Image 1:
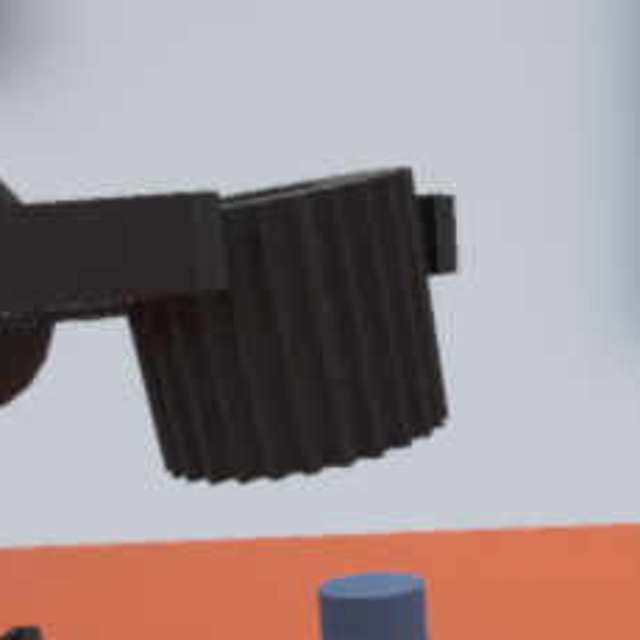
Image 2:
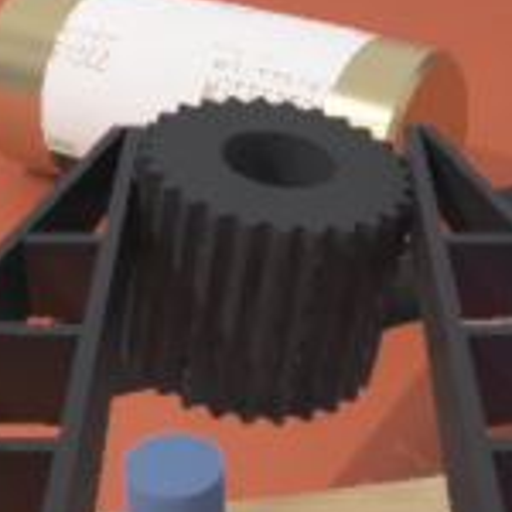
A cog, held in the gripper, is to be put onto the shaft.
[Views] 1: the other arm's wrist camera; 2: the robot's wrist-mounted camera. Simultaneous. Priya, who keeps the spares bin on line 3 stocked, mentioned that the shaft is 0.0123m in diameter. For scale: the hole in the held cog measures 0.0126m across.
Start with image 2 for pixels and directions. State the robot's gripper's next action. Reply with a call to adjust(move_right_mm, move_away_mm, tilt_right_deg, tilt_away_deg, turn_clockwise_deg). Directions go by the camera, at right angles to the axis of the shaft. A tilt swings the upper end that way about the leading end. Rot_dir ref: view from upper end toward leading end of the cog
adjust(-9.0, -0.1, -9, 1, 0)
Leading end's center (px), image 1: x=306, y=438
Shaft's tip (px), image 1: x=370, y=584
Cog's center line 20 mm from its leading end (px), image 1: x=266, y=238
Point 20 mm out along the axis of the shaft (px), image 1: x=357, y=406
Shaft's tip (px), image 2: x=173, y=463
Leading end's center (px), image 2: x=245, y=342
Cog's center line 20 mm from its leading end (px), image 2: x=273, y=191
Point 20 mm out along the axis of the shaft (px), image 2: x=166, y=329
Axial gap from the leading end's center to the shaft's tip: 1.8 cm
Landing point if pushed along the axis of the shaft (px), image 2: x=247, y=461
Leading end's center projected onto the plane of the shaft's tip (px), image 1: x=321, y=603

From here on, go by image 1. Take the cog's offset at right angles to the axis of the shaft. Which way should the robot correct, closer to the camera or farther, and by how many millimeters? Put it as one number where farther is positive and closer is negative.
+7 mm
